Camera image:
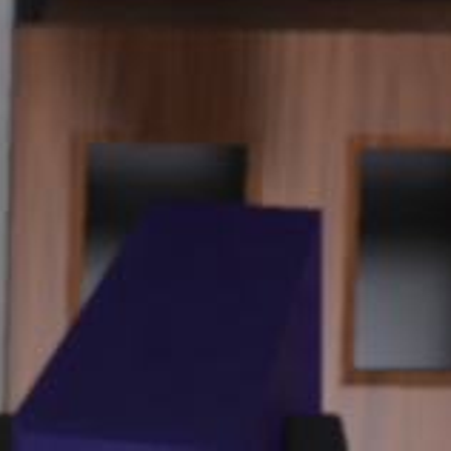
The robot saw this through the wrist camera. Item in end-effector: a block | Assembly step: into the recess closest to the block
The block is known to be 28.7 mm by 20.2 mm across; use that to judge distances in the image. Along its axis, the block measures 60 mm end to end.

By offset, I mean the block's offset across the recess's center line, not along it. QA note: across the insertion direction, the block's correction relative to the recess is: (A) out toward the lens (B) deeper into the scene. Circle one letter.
B
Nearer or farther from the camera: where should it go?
farther
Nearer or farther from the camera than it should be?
nearer
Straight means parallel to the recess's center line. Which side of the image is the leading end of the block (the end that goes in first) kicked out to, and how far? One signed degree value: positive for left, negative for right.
-13°
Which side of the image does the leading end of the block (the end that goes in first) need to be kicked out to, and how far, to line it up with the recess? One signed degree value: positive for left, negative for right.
13°
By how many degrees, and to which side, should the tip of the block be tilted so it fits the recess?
13° to the left
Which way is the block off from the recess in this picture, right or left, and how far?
Right, 8.2 mm
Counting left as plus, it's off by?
-8.2 mm
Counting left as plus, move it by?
8.2 mm
